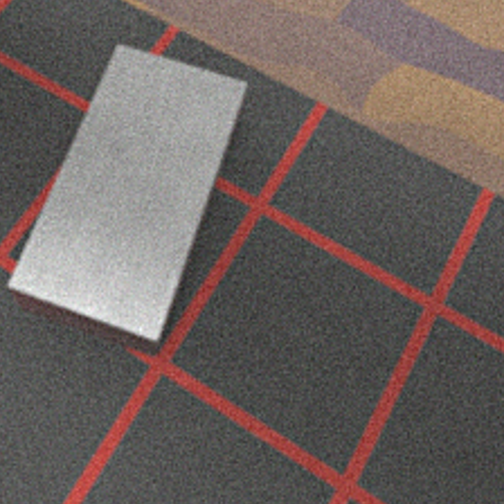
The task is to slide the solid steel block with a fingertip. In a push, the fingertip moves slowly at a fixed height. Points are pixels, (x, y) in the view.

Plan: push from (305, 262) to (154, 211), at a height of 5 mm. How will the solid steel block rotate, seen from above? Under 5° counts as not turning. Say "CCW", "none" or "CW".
none
